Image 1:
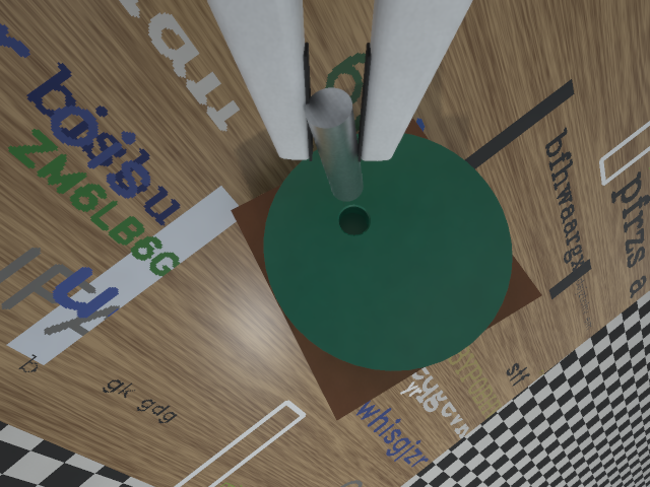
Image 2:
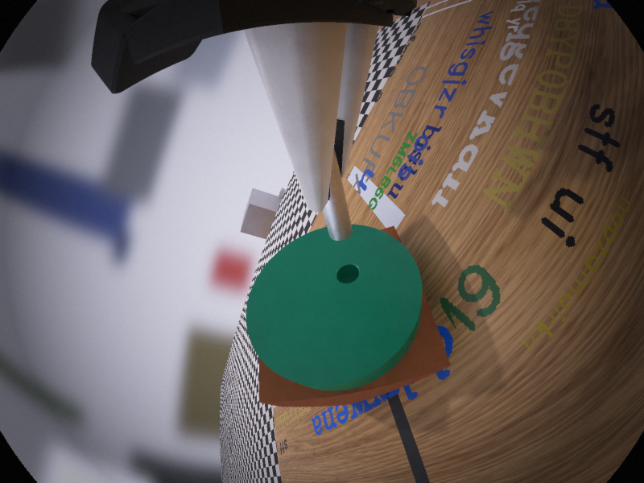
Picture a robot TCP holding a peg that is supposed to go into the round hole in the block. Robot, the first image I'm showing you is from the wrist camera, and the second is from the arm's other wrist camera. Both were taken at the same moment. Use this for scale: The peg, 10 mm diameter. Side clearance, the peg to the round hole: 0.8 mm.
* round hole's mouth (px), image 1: [354, 220]
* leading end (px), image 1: [347, 186]
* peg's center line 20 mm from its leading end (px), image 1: [339, 153]
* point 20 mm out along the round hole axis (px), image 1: [357, 200]
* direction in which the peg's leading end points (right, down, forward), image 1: [0.16, 0.30, 0.94]
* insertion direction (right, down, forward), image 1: [0.02, 0.28, 0.96]
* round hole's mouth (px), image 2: [347, 273]
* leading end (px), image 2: [341, 233]
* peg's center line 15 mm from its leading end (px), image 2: [333, 203]
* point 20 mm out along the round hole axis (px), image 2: [336, 247]
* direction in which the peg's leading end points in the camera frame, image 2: [0.24, 0.76, 0.61]
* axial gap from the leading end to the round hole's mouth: 25.6 mm
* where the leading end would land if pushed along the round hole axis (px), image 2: [354, 267]
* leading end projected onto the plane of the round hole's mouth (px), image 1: [344, 214]

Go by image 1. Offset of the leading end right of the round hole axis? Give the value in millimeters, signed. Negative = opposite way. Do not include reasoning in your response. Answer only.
-4.0

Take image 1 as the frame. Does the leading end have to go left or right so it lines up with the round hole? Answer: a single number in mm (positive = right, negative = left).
4.0

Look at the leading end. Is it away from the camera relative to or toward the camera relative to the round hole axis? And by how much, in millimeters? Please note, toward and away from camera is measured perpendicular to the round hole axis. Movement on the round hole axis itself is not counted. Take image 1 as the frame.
away, 1.8 mm

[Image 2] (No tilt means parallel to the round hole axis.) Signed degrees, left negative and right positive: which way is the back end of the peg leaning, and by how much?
+6°

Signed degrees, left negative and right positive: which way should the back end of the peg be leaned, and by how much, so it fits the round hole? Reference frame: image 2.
-6°
